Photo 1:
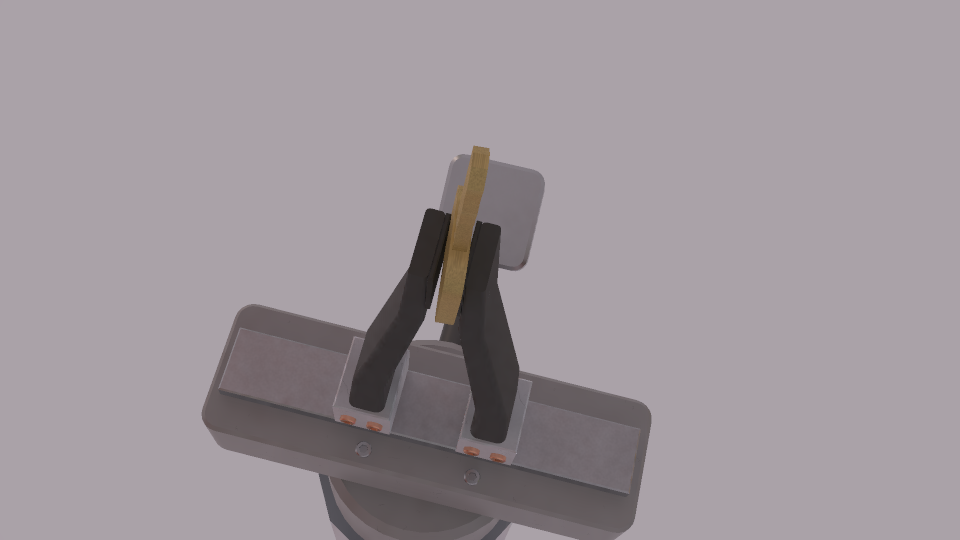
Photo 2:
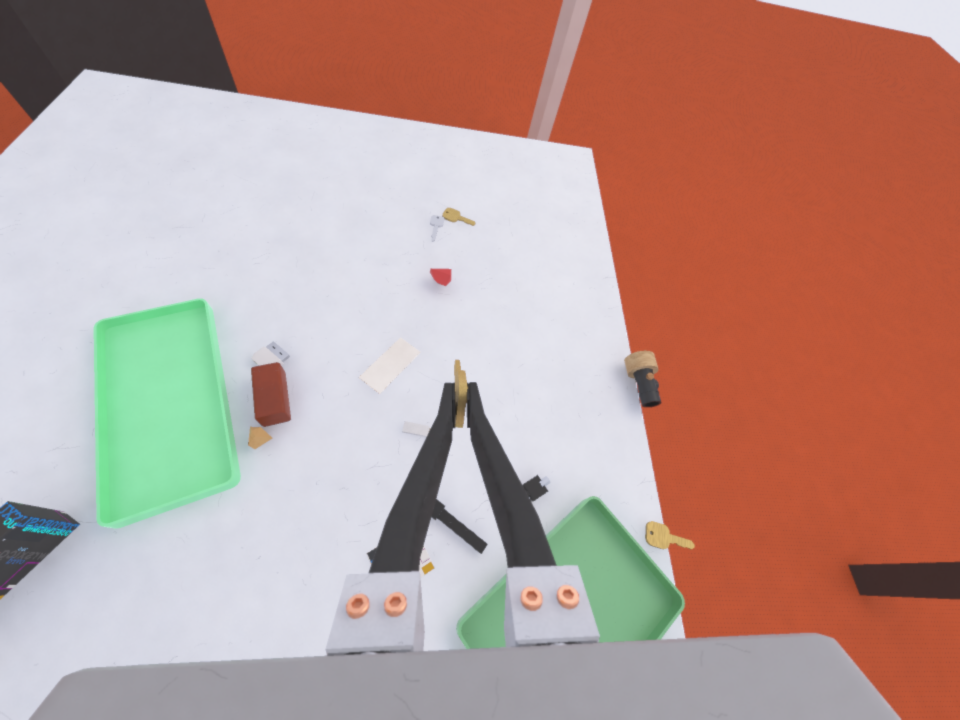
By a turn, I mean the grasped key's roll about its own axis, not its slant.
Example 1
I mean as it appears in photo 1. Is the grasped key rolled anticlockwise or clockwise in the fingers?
anticlockwise
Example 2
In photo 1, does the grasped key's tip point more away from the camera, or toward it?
toward
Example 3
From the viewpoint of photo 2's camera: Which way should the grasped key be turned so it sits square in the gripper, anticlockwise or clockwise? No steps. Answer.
anticlockwise
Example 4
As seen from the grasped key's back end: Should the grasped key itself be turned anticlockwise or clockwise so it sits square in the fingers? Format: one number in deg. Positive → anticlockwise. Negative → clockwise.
6
